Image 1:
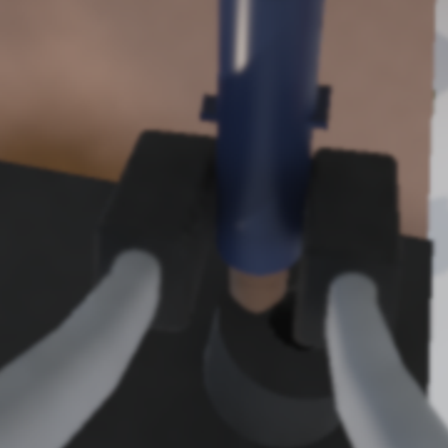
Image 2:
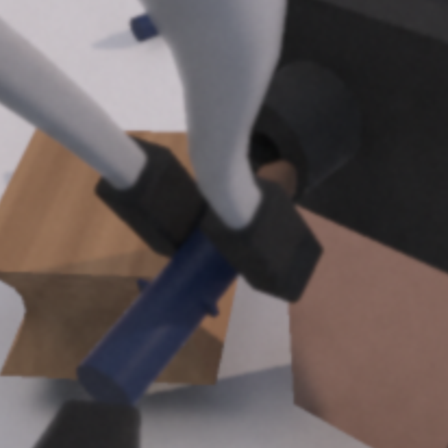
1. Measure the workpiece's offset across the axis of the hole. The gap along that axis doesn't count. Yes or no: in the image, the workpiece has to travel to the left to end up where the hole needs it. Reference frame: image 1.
No
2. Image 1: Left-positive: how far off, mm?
4.1 mm
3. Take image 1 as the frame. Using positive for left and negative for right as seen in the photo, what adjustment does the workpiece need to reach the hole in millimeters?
-4.1 mm
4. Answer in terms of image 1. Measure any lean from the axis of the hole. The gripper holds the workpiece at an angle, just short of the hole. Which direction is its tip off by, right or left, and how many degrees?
Right, 9 degrees
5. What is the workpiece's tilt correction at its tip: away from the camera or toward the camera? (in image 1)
The tip needs 6° away from the camera.
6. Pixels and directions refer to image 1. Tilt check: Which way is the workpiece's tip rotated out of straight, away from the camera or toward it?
The tip is rotated 6° toward the camera.
